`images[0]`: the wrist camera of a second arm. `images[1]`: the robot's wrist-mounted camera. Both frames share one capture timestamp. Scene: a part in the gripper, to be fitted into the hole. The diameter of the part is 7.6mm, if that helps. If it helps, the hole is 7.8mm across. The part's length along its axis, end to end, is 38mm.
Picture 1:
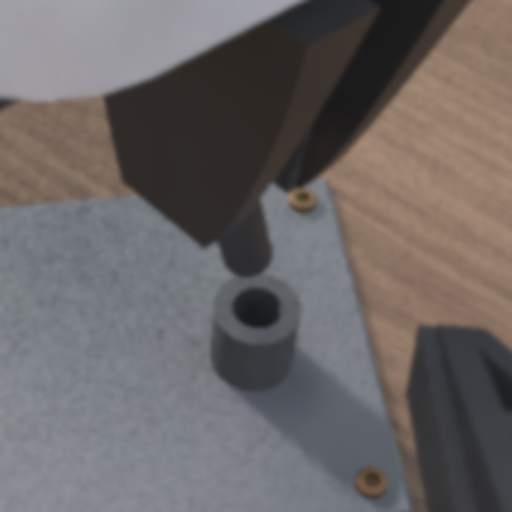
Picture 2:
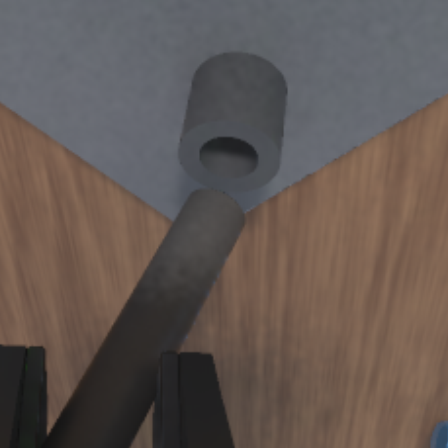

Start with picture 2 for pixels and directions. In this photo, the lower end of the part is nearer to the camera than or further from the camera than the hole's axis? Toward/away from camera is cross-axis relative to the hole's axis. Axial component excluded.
nearer
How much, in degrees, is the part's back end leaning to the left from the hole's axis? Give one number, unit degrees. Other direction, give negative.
16
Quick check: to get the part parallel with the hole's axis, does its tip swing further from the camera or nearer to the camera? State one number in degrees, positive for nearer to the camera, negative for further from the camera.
-1
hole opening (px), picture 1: (257, 307)
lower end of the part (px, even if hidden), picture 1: (248, 256)
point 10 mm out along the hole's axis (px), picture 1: (262, 269)
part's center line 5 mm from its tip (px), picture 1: (244, 241)
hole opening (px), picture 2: (228, 157)
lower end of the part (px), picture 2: (217, 208)
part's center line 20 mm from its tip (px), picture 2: (146, 337)
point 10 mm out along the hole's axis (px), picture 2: (220, 215)
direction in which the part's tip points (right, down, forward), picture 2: [0.45, -0.63, 0.63]
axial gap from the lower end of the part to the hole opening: 11 mm
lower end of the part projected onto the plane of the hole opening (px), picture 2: (227, 143)
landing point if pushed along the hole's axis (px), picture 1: (243, 299)
